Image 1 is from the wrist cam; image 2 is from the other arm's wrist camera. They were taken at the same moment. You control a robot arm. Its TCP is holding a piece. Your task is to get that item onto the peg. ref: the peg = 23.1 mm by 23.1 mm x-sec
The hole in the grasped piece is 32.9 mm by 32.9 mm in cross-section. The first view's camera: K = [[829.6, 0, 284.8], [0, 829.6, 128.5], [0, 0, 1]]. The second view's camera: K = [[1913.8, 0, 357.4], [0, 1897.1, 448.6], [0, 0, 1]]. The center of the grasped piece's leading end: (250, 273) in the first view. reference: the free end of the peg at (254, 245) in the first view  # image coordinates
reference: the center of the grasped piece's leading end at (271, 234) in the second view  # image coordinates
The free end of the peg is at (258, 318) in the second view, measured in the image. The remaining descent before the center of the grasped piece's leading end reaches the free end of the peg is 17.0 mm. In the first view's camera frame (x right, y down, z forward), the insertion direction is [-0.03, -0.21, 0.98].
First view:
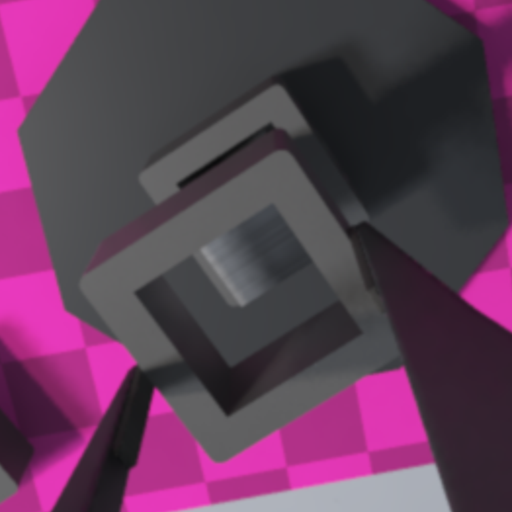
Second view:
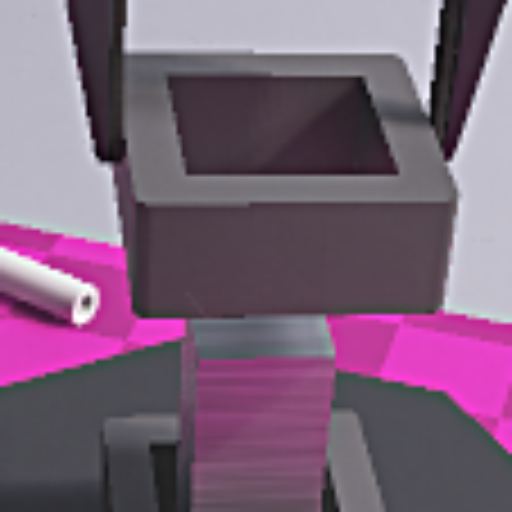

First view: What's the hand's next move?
It's lined up and straight, so guide it straight on.

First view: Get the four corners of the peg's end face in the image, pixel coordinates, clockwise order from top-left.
(188, 232), (267, 181), (320, 257), (241, 306)

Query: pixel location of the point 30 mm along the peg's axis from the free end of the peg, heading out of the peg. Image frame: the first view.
(254, 294)

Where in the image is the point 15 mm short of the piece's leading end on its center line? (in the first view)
(249, 301)

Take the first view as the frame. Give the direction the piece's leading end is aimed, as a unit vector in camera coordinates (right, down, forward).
[-0.03, -0.21, 0.98]

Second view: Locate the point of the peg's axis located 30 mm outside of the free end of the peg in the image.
(269, 166)

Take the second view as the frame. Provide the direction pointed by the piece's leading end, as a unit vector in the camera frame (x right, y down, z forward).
[-0.09, 0.79, 0.61]

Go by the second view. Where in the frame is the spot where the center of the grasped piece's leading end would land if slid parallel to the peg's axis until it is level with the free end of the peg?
(264, 319)

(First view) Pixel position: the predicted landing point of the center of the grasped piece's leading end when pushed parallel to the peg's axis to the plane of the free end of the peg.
(250, 247)

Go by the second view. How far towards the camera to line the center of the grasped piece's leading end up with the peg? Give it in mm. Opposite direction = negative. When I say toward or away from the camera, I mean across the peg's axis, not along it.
0.1
